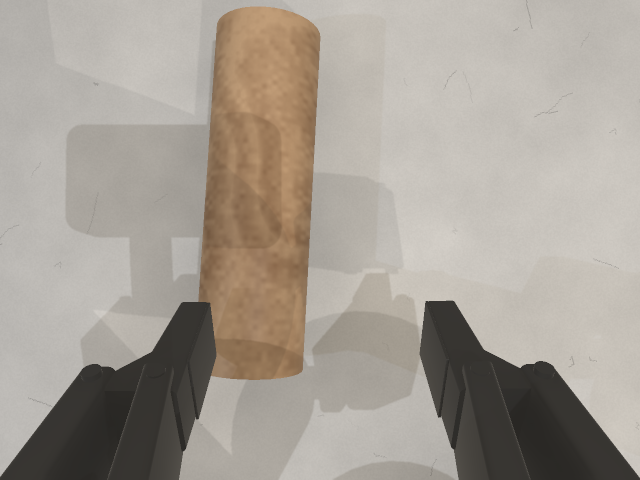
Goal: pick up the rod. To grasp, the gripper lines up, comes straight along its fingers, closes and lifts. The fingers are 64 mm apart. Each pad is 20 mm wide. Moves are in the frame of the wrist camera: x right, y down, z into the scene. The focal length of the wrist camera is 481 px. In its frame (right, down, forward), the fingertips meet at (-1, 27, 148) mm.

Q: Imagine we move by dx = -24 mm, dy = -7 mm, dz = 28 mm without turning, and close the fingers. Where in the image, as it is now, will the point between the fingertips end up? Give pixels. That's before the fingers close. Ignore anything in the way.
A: (253, 296)

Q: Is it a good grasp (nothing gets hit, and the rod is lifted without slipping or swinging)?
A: Yes.
